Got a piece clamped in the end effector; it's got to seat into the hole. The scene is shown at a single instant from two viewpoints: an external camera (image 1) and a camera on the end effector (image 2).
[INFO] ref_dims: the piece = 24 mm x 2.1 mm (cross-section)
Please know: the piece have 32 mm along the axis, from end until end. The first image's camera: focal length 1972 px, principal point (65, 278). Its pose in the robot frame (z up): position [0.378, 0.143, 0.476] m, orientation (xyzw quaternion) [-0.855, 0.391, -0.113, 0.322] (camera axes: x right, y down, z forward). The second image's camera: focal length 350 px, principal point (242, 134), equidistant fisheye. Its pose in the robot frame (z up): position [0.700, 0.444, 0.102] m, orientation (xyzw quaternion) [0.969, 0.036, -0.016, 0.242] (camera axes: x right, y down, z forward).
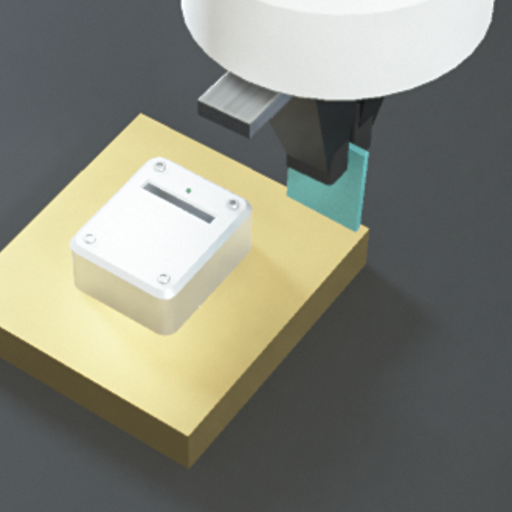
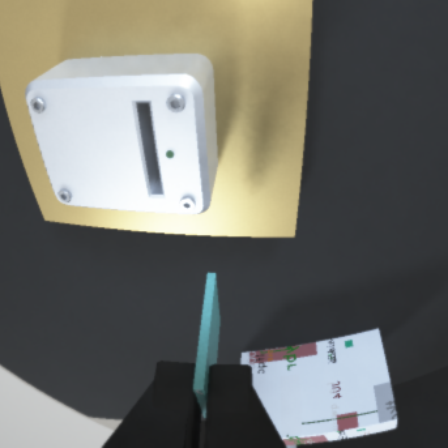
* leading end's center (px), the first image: (322, 212)
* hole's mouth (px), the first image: (178, 201)
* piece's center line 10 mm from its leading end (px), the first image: (324, 189)
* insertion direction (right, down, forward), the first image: [0.06, 0.64, 0.77]
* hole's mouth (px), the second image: (149, 153)
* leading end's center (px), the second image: (214, 298)
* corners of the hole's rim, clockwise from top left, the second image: (134, 103), (148, 103), (162, 196), (150, 195)
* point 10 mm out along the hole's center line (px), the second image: (136, 178)
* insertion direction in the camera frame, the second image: [0.05, -0.47, 0.88]
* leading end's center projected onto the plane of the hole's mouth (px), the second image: (217, 274)
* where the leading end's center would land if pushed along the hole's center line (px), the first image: (321, 232)
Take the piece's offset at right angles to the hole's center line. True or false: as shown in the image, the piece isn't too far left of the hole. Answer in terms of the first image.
True
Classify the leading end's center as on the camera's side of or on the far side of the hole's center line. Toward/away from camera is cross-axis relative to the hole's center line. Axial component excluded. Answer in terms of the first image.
camera's side
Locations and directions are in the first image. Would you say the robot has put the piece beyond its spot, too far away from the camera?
No
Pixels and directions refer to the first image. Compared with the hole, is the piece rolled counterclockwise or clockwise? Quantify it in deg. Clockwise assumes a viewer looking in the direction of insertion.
clockwise, 1°
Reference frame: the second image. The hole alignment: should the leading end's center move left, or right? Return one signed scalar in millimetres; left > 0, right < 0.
25.2
